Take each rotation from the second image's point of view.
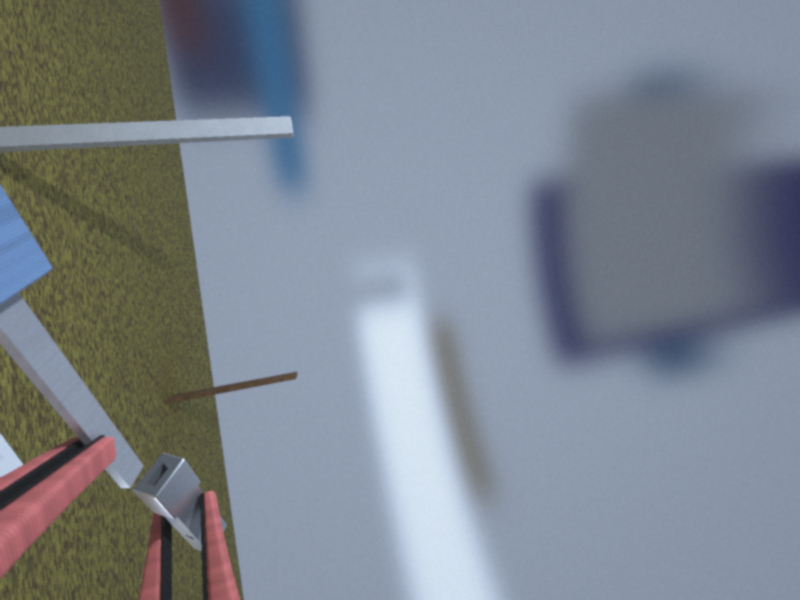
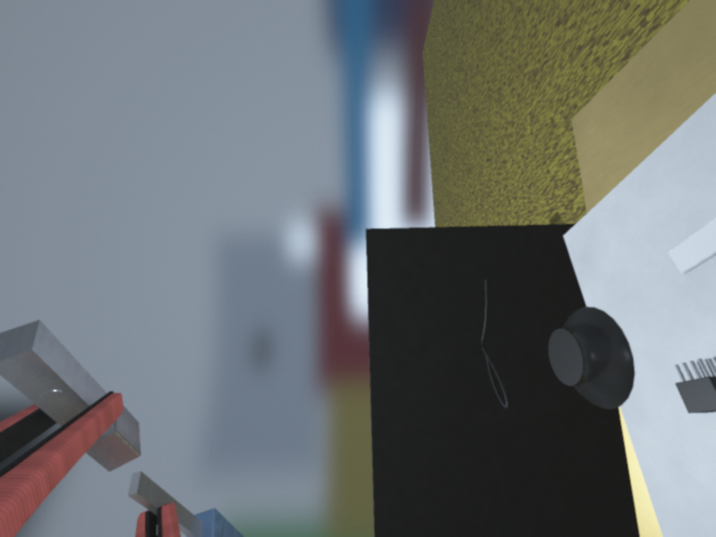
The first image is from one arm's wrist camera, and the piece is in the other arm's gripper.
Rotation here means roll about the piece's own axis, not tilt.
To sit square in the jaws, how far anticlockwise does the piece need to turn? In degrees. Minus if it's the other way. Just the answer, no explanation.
-31
